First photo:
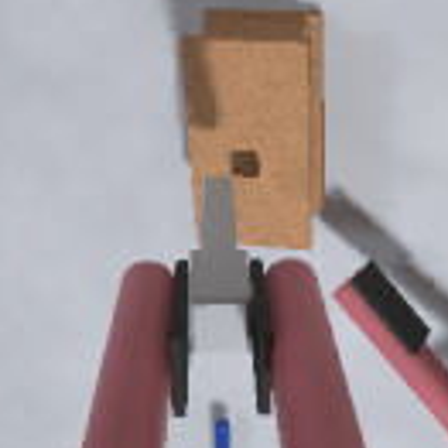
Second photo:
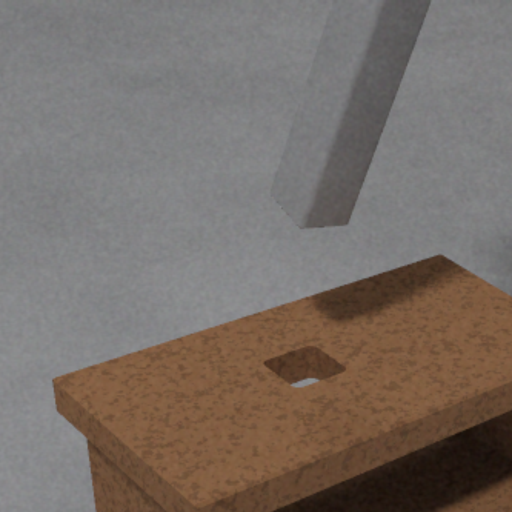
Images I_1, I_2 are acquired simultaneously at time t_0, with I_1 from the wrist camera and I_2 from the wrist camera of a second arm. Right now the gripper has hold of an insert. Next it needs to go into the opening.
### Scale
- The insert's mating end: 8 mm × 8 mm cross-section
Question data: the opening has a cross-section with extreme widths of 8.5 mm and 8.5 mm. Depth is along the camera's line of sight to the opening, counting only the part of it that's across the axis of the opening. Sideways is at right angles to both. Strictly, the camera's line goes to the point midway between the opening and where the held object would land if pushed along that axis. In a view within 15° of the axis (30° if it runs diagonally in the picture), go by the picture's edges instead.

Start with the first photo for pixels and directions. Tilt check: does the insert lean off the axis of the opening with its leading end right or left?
Left
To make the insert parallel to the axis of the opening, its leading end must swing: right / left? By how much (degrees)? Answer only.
Right, 9°
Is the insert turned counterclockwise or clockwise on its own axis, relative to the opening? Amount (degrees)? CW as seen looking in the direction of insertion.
Clockwise, 1°
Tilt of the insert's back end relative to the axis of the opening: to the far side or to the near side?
Near side
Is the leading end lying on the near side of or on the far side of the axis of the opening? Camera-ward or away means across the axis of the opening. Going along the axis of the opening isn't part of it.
Near side
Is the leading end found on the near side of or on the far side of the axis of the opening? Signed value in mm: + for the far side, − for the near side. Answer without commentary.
-1.3
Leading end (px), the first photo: [217, 190]
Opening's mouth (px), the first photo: [244, 163]
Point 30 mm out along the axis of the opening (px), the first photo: [218, 216]
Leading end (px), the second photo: [308, 210]
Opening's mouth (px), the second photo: [304, 366]
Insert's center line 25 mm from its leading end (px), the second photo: [369, 37]
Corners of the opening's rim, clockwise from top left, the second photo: [260, 362], [312, 344], [349, 370], [296, 389]
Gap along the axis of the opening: 21.4 mm
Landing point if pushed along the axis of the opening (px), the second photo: [311, 353]
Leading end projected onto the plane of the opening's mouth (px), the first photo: [236, 155]
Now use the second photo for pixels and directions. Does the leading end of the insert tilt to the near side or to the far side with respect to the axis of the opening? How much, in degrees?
Far side, 7°
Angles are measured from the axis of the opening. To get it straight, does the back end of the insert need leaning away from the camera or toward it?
Away from the camera
